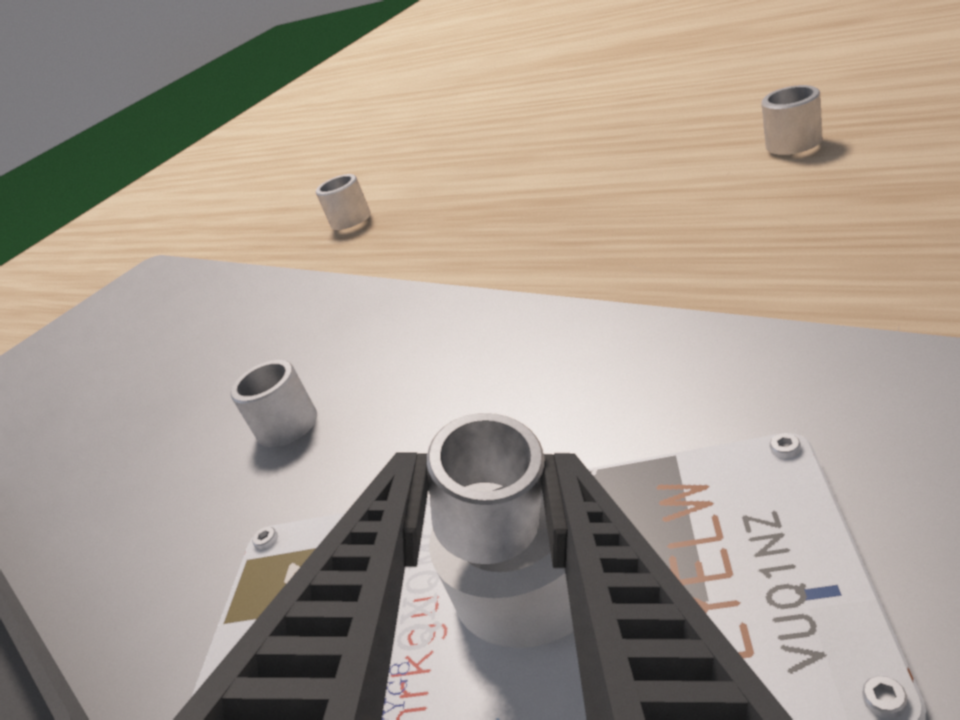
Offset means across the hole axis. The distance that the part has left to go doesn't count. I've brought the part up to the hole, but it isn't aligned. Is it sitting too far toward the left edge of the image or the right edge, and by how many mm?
The left edge, 4.0 mm
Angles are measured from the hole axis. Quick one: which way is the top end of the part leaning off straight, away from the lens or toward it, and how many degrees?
Toward the lens, 13.4°
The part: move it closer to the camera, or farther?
Farther
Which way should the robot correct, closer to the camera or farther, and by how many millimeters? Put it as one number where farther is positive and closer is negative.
+3.1 mm
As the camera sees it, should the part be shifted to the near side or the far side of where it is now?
the far side
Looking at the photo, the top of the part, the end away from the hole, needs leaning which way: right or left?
left
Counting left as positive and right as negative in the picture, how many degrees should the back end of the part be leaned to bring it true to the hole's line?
13.4°
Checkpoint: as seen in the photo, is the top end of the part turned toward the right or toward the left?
right
